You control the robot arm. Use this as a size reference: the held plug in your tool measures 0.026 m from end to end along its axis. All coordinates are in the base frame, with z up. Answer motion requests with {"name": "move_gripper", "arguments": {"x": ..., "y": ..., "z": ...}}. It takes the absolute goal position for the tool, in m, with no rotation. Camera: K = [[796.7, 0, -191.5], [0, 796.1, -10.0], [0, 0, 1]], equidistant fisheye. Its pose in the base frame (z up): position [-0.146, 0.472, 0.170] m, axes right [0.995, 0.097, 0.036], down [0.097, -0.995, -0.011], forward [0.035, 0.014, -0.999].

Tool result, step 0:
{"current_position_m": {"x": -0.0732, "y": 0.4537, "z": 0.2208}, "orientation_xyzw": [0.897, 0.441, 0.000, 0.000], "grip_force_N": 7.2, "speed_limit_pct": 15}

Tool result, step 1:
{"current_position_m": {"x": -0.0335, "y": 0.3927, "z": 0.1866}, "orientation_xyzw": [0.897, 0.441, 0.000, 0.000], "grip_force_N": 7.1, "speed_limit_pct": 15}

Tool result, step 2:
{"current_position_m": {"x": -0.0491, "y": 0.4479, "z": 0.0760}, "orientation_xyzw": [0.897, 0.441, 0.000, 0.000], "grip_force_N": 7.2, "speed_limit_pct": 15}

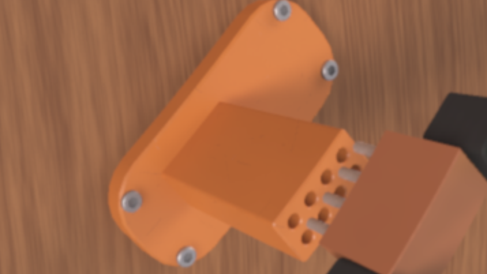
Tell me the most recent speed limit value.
15%

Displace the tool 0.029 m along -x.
{"name": "move_gripper", "arguments": {"x": -0.0781, "y": 0.4479, "z": 0.0760}}

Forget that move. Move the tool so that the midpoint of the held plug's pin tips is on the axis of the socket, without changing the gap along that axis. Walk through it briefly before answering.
Now at {"x": -0.0491, "y": 0.4479, "z": 0.0760}
Move by {"x": 0.0036, "y": -0.0027, "z": 0.0000}
x: -0.0491 + 0.0036 = -0.0455
y: 0.4479 - 0.0027 = 0.4452
z: 0.0760 + 0.0000 = 0.0760
Answer: {"name": "move_gripper", "arguments": {"x": -0.0455, "y": 0.4452, "z": 0.0760}}

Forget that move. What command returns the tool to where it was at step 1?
{"name": "move_gripper", "arguments": {"x": -0.0335, "y": 0.3927, "z": 0.1866}}
